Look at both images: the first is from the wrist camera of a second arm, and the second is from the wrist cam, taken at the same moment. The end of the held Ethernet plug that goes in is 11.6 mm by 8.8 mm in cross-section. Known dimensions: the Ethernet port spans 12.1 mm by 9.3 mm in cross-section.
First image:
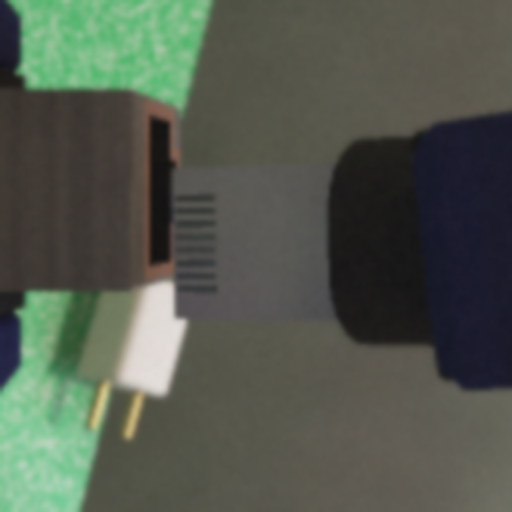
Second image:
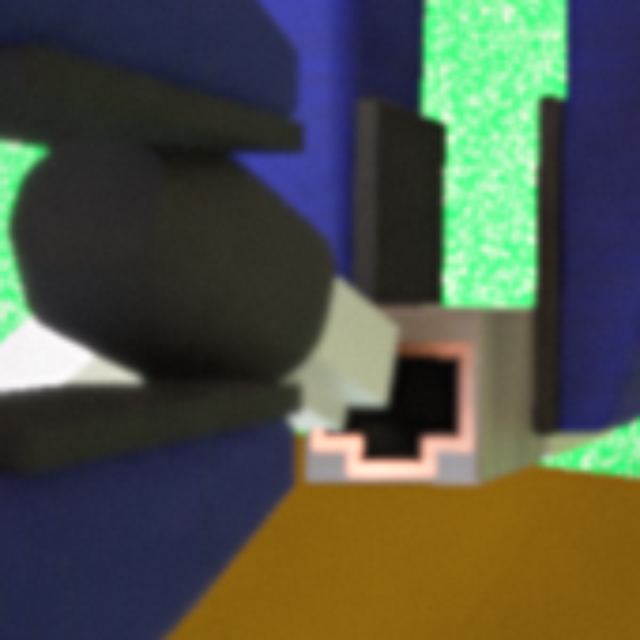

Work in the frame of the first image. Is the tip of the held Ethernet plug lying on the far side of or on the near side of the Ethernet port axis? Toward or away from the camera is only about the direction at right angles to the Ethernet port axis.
near side
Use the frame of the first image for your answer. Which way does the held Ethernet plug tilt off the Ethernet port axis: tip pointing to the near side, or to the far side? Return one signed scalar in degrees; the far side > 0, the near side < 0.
20.8
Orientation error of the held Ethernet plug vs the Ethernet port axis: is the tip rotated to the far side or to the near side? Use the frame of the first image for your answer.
far side
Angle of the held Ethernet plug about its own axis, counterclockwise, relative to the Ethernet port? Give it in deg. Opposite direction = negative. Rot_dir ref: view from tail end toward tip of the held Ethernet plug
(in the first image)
0.0
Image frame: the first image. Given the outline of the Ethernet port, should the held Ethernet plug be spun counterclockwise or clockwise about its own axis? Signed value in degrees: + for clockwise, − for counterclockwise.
0.0
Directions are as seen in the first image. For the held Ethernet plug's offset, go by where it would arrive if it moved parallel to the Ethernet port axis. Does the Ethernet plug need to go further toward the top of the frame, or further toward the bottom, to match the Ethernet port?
Further toward the top
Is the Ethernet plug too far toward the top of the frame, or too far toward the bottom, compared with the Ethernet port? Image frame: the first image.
Too far toward the bottom
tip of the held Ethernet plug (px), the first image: (195, 242)
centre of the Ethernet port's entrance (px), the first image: (159, 191)
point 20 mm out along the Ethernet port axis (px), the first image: (403, 191)
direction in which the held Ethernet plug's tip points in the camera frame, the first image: [-0.94, 0.02, 0.33]
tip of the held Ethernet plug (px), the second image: (325, 366)
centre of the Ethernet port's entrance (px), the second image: (392, 396)
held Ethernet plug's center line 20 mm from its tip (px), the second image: (197, 279)
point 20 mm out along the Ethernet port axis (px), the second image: (265, 417)
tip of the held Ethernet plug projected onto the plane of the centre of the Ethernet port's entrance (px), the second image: (345, 363)
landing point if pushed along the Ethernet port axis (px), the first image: (150, 242)
